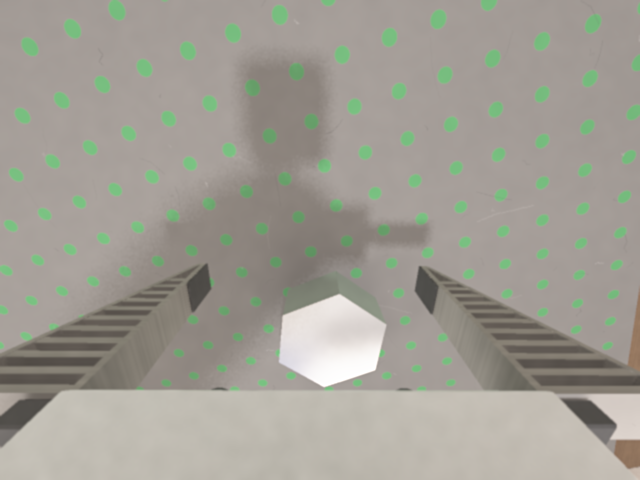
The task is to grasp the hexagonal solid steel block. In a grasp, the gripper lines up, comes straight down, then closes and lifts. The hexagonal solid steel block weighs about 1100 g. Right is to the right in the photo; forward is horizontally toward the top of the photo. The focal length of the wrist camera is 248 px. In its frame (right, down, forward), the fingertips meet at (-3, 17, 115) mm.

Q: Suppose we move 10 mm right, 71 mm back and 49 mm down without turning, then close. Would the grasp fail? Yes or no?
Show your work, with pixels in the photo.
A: Open fingertips: (264, 328) and (392, 329)
Their height above the table: 19 mm
Way in: clear.
The fingers overlap it by 13 mm from their tips.
Width at the pads: 71 mm
Once gripped, the pads press on it about 5° from head-on.
Weight: about 1100 g
Center of mass: (329, 328), 1 mm horizontally from the middle of where it's gripped
The pads can hold that.
Answer: No

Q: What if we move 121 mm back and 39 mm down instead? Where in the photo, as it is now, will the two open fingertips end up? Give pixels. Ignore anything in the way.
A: (253, 390) and (377, 391)

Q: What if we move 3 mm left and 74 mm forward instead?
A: (170, 92) and (436, 99)

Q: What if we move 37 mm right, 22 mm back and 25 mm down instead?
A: (296, 288) and (457, 289)

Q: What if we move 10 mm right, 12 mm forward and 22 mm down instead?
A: (242, 234) and (422, 237)

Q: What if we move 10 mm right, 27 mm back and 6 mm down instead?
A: (241, 316) and (423, 317)

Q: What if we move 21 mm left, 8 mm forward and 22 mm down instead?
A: (184, 243) and (364, 246)

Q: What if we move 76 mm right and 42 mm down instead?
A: (359, 243) and (511, 245)
